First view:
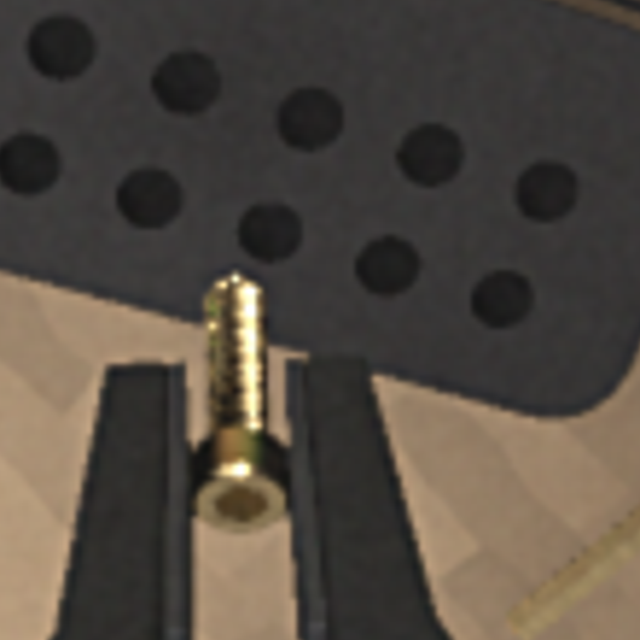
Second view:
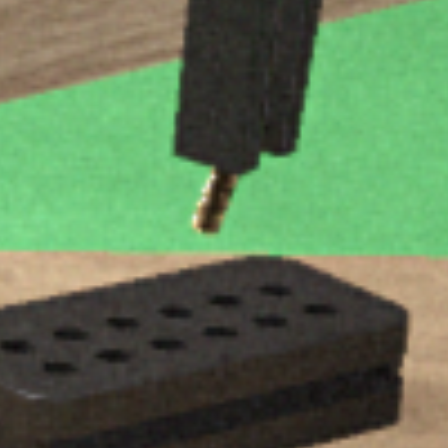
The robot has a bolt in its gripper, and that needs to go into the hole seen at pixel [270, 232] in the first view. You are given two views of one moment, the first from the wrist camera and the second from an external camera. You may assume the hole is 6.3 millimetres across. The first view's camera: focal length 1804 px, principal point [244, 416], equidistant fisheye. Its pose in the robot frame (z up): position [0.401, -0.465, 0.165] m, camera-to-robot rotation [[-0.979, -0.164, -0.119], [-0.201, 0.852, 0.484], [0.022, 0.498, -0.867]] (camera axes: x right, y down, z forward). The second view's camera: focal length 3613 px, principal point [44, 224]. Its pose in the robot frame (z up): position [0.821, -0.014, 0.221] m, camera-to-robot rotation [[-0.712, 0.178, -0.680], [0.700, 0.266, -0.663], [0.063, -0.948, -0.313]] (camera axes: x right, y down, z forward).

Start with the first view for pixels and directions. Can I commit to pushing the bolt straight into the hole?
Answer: No. Swing the bolt's rear end 17 deg to the near side, pivoting on its tip. Move the bolt 0.0035 m right and 0.0028 m to the far side. Then slide it straight in.
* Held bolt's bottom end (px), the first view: [235, 299]
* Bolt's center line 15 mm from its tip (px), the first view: [238, 432]
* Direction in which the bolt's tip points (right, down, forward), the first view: [-0.02, -0.73, 0.68]
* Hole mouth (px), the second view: [220, 332]
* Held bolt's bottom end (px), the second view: [205, 228]
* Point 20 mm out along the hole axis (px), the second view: [229, 222]
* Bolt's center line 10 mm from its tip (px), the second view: [224, 178]
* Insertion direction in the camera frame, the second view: [-0.06, 0.95, 0.31]
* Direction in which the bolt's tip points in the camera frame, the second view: [-0.30, 0.84, 0.45]
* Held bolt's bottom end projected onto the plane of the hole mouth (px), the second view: [196, 334]
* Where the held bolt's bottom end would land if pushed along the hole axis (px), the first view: [231, 207]
